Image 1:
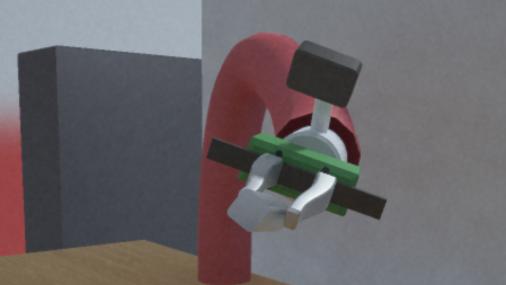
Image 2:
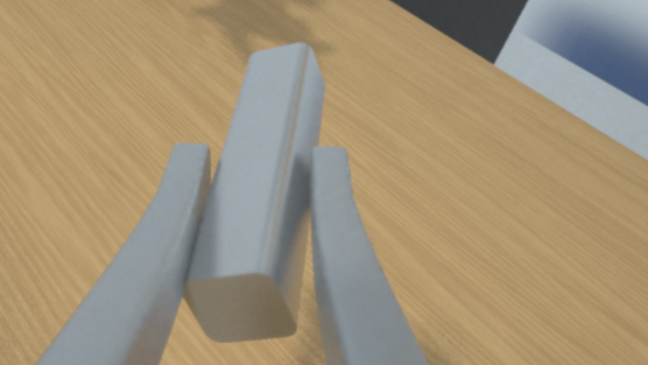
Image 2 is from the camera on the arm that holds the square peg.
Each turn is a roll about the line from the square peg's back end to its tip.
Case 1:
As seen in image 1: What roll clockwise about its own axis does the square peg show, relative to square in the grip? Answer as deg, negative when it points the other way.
19
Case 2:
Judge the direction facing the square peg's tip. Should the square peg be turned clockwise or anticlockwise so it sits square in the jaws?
anticlockwise
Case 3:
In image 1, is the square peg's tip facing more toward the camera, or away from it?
toward
